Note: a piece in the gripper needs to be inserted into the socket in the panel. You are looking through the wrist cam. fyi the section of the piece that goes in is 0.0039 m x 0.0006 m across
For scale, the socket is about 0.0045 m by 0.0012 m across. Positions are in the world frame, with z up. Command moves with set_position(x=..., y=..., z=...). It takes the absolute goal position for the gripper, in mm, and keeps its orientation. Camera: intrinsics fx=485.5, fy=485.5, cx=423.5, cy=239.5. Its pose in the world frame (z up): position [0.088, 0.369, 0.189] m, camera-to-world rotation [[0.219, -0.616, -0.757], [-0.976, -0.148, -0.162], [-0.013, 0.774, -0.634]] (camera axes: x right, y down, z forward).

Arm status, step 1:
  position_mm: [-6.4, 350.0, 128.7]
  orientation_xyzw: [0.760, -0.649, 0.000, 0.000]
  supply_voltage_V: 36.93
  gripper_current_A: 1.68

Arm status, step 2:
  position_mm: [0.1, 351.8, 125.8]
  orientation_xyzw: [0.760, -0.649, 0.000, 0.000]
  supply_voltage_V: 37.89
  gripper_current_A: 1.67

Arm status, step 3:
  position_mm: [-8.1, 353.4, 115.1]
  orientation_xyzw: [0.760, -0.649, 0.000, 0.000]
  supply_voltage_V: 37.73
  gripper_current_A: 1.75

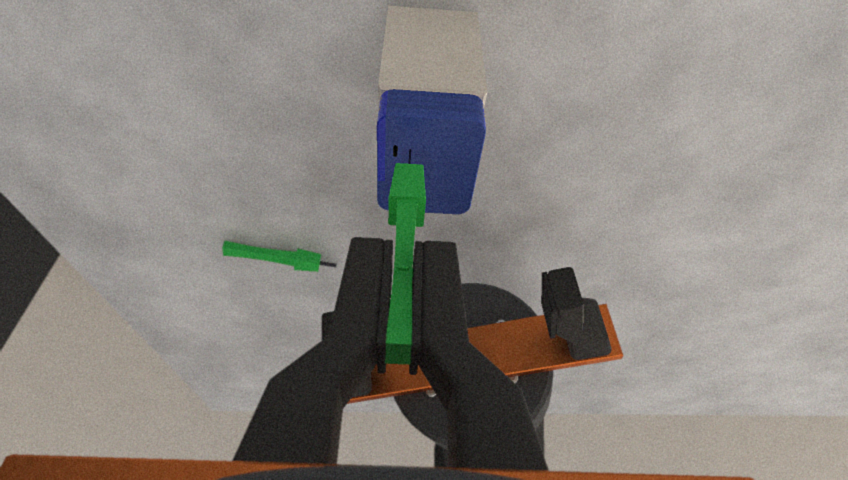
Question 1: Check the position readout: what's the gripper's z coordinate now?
115.1

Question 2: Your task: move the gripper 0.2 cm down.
set_position(x=-8.1, y=353.4, z=113.1)

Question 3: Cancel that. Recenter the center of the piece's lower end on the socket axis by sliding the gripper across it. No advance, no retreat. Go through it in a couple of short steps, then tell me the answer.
Now at [-8.1, 353.4, 115.1]
Move by [-3.7, 4.1, 0.0]
x: -8.1 - 3.7 = -11.8
y: 353.4 + 4.1 = 357.5
z: 115.1 + 0.0 = 115.1
Answer: set_position(x=-11.8, y=357.5, z=115.1)
